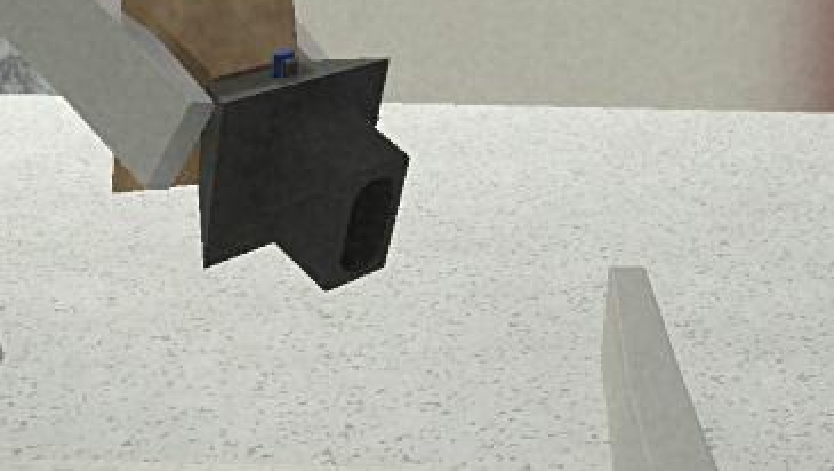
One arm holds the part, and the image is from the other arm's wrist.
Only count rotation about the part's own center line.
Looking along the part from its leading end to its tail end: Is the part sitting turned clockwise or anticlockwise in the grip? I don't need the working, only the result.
anticlockwise

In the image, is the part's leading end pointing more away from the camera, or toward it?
toward

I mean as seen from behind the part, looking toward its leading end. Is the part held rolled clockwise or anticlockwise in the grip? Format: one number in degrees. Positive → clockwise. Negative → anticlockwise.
20

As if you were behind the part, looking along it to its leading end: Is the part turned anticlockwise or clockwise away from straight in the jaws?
clockwise
